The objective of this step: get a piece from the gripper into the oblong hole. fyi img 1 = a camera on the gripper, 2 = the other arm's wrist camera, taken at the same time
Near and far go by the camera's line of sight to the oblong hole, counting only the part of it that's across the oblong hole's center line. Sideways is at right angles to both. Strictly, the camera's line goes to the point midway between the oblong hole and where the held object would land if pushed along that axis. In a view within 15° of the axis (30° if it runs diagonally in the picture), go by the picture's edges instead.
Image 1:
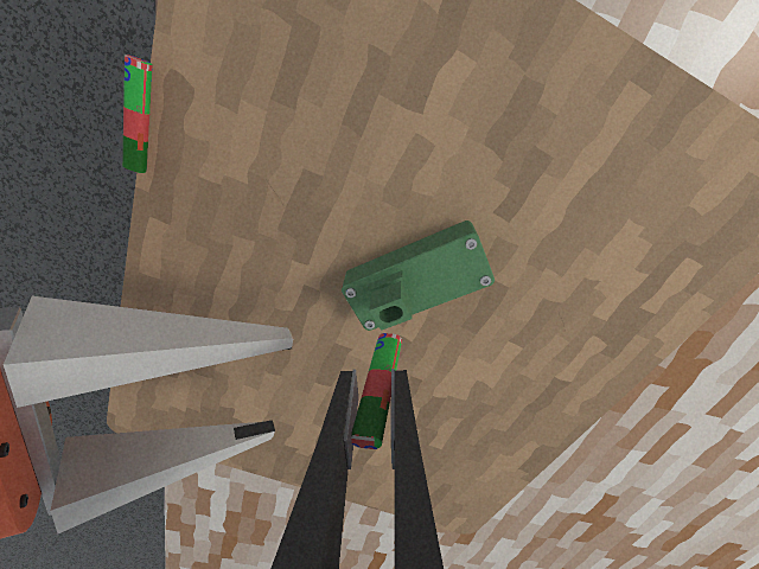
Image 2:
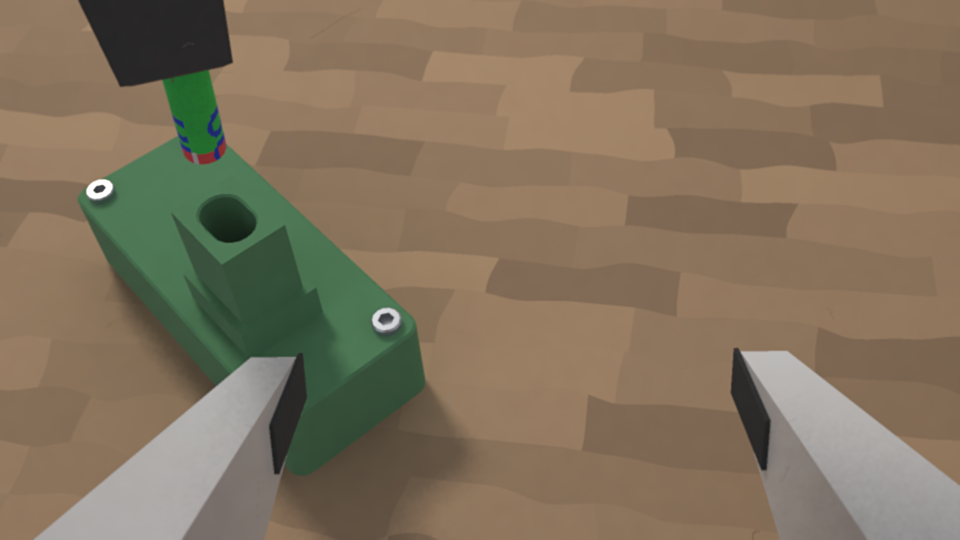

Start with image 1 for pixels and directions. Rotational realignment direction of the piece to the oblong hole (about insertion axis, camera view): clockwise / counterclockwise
counterclockwise
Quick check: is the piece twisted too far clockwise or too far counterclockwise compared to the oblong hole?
clockwise
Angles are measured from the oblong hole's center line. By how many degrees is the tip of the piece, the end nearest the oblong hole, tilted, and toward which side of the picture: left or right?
7.4° to the right
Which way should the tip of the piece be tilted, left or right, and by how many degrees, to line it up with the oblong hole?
Left, 7.4 degrees
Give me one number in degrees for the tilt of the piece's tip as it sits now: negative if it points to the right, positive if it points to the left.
-7.4°
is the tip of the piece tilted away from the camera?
no
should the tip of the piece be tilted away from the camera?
yes
